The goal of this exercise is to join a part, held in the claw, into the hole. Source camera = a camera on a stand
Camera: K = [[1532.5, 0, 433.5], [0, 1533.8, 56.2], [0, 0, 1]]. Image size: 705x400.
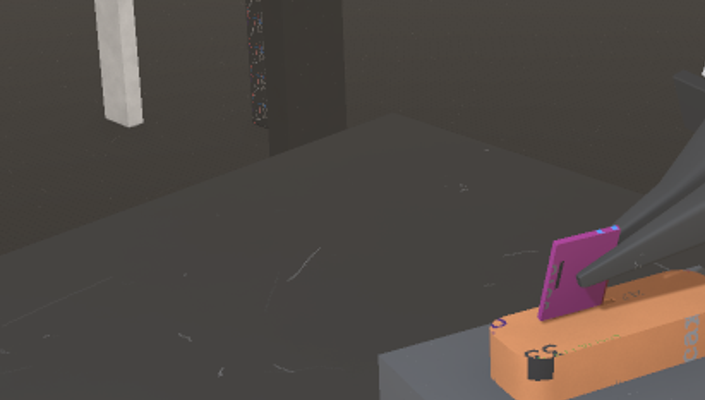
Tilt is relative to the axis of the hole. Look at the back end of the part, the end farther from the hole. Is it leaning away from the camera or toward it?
Toward it
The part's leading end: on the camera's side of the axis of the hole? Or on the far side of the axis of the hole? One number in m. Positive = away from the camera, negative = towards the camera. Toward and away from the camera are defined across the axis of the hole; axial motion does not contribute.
-0.0056
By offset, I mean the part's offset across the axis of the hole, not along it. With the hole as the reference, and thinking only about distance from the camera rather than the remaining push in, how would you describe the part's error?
Closer to the camera than the target
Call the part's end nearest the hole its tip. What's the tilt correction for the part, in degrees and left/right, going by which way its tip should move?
9° right
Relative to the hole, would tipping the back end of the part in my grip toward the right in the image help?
No
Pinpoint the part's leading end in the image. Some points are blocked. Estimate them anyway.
(570, 311)
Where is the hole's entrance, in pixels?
(583, 308)
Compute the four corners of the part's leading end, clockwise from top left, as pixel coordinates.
(537, 317), (599, 300), (602, 304), (540, 321)
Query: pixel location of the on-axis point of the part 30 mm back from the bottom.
(586, 239)
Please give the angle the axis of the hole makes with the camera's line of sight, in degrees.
63°
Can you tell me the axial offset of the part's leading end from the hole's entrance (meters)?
0.0017 m
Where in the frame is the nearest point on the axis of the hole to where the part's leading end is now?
(583, 303)
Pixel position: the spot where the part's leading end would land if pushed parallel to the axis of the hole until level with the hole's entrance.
(570, 315)
